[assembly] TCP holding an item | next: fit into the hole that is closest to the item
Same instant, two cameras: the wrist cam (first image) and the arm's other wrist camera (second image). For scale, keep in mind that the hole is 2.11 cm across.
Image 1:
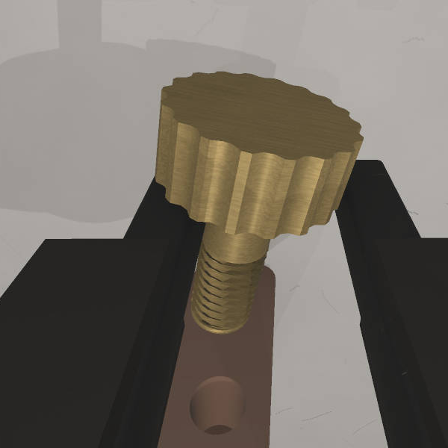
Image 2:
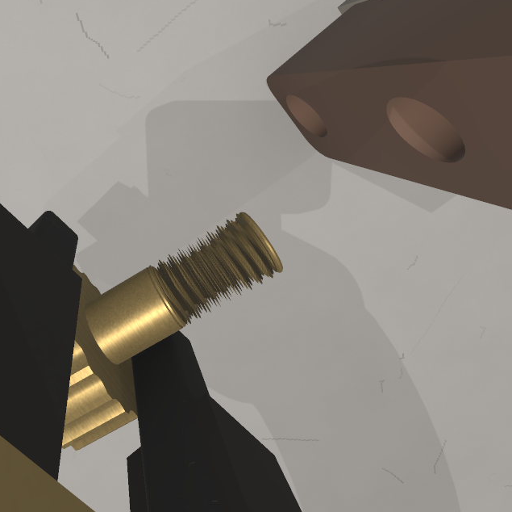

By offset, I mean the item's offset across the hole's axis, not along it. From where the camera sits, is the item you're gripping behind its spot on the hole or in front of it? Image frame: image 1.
Behind
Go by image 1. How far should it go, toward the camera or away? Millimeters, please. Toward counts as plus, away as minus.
+5 mm
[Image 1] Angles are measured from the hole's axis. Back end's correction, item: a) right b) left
b
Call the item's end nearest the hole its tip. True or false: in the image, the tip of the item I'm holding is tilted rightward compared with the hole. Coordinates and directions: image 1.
False
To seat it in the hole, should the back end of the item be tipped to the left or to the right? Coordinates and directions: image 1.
left
